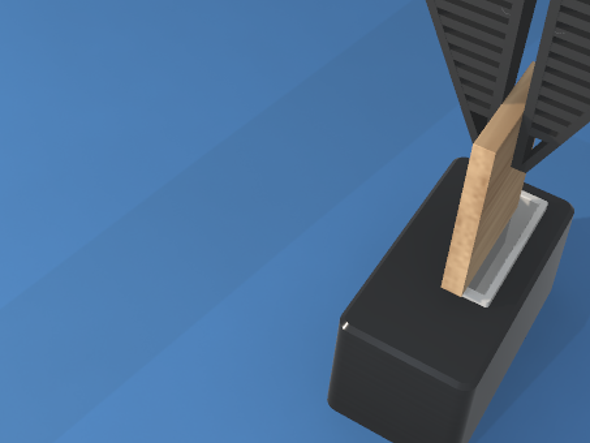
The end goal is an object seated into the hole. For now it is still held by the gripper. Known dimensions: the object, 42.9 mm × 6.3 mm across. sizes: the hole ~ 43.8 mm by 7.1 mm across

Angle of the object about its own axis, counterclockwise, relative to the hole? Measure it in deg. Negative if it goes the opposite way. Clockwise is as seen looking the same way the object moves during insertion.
0
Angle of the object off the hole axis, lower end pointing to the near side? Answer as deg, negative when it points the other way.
0
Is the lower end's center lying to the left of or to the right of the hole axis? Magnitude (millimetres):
5.6 mm left
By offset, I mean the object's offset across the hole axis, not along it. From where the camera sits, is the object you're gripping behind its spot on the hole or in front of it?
In front
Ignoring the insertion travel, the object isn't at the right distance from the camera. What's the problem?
It's too close to the camera.
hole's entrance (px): (501, 241)
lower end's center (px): (480, 246)
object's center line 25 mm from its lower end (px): (495, 184)
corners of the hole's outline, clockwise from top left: (517, 193), (538, 203), (484, 293), (461, 282)
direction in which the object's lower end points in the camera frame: [-0.07, 0.83, 0.56]
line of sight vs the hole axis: 46°
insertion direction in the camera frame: [-0.07, 0.83, 0.56]
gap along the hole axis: 1.1 mm
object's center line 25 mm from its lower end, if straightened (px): (495, 184)
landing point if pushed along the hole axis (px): (479, 248)
